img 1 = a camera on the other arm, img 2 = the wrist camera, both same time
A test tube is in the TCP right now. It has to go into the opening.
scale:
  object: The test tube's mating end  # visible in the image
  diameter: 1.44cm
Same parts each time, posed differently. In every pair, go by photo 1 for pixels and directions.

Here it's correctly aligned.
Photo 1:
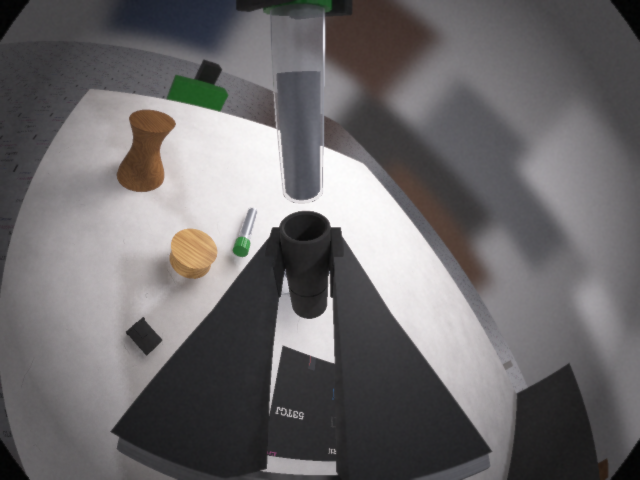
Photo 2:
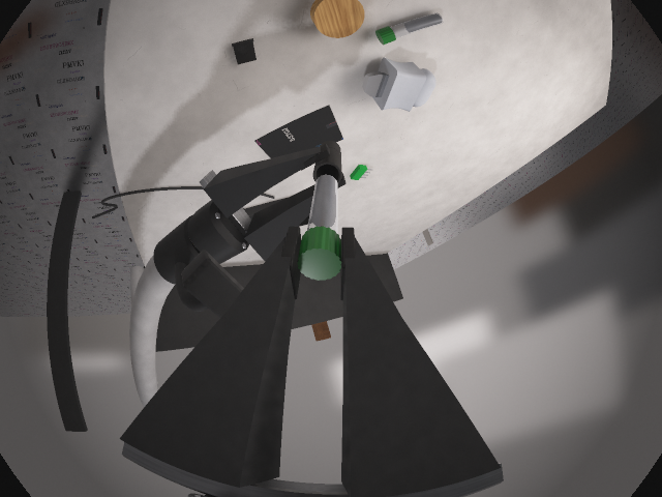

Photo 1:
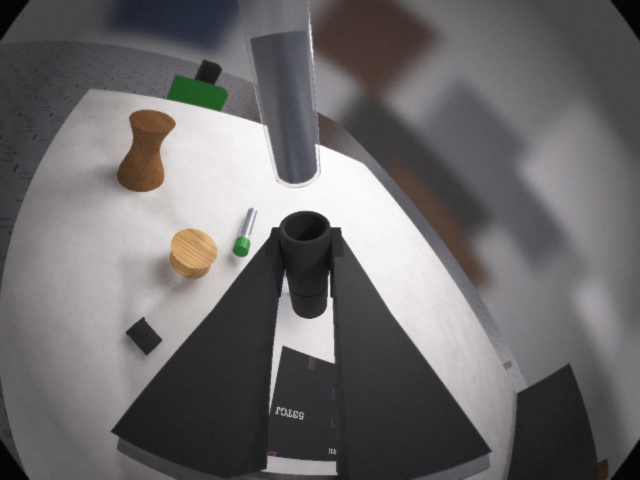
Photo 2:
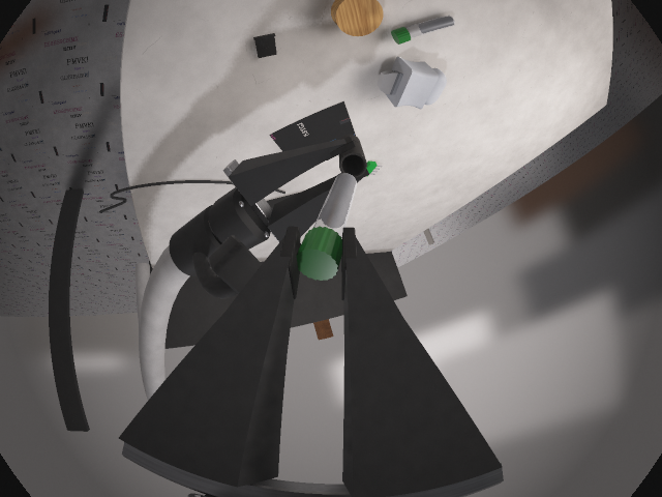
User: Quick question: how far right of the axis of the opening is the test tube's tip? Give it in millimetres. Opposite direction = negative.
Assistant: -1.3
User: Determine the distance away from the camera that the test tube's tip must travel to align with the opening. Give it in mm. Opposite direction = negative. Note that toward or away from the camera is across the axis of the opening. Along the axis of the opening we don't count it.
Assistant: 6.2
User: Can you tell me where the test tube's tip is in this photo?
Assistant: [298, 174]
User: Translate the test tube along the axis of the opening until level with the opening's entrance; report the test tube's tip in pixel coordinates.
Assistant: [301, 236]
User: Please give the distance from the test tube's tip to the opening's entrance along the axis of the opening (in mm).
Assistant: 25.3
